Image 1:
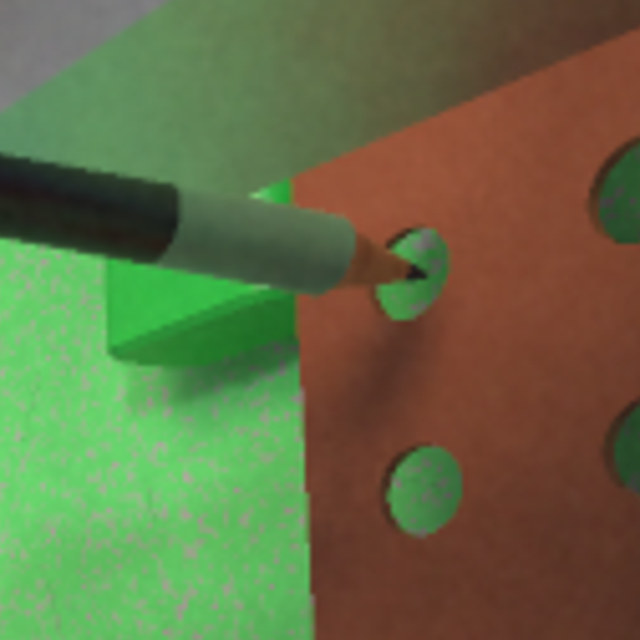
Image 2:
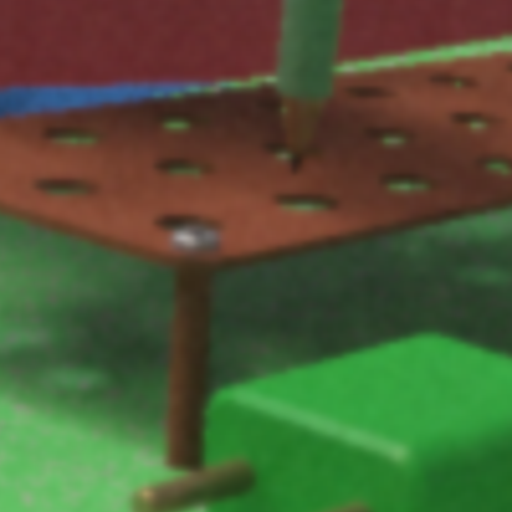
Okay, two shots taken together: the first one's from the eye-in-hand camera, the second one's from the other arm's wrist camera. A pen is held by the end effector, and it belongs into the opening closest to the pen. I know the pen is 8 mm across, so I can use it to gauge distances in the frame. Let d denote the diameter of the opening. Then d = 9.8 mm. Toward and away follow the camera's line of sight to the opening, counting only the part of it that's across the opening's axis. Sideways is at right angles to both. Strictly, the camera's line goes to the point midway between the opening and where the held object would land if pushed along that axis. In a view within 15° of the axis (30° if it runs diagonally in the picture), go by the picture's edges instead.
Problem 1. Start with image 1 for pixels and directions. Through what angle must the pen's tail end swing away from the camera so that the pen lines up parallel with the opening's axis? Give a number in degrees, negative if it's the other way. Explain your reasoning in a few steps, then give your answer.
Leading end at (425, 275)
30 mm back along its center line: (178, 227)
If it were straight, that would be at (205, 239)
The difference has a component of 32.1 px farther from the camera
At about 7.25 px/mm, that's 32.1 / 7.25 = 4.4 mm
Its tail end leans asin(4.4 / 30) = 8° that way, so its leading end points closer to the camera
Final answer: -8

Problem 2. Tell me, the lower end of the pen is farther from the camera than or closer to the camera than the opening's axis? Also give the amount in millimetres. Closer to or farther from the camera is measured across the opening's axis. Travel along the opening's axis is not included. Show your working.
Image 1: leading end at (425, 275), opening at (407, 274)
Image 2: leading end at (294, 173), opening at (306, 201)
Let g be the gap along the axis, d the offset away from image 1's camera, and s the offset downward in image 1
s ≈ -0.1 mm
In image 1 it looks -1.7 mm out along the axis: 0.64 g + 0.77 d = -1.7
In image 2 it looks 4.0 mm out along the axis: 0.97 g - 0.22 d + 0.09 s = 4.0
Solving: g = 3.1 mm, d = -4.7 mm
Final answer: Closer, 4.7 mm

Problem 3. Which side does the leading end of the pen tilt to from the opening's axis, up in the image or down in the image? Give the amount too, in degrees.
Down, 1 deg
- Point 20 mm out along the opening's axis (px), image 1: (270, 251)
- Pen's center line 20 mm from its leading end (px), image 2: (309, 39)
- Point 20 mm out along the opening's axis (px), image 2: (316, 62)
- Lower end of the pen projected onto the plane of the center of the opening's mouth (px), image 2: (293, 193)
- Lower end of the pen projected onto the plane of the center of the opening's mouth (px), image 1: (445, 279)

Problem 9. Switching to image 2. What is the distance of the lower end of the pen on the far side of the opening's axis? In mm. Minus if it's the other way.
4.3

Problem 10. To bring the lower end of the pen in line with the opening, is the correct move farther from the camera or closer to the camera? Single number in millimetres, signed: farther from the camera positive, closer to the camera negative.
-4.3
